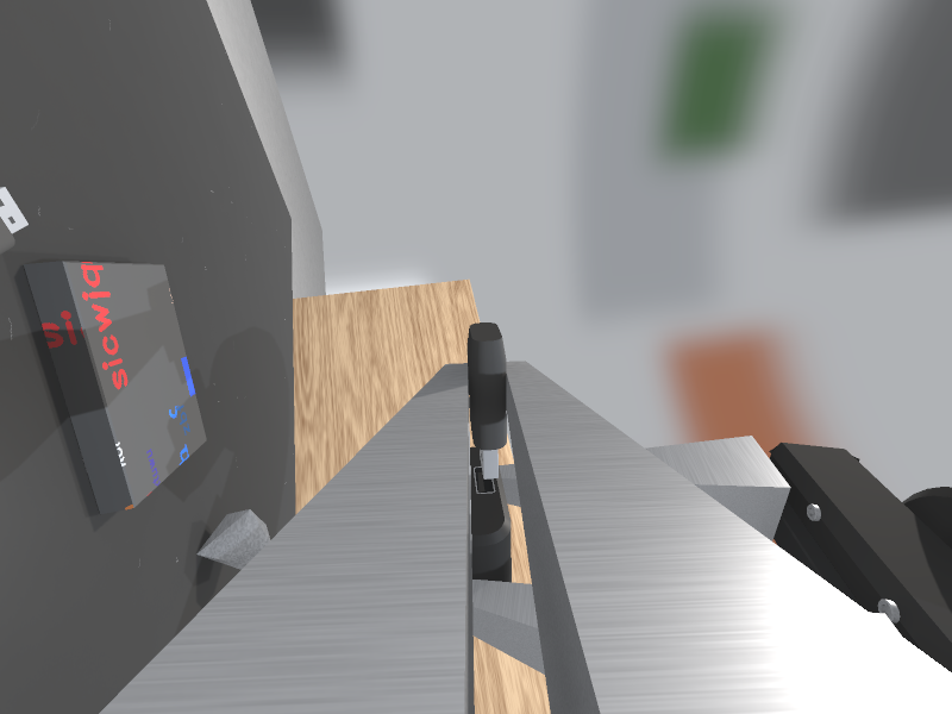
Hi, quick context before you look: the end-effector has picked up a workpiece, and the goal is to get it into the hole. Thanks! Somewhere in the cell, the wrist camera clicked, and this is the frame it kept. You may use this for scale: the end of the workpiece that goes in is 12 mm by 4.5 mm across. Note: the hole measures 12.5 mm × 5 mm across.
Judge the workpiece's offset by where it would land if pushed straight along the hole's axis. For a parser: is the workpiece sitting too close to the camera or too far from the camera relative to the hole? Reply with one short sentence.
It is too close to the camera.
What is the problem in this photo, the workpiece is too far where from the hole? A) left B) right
B
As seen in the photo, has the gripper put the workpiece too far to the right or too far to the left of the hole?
It has put it too far to the right.
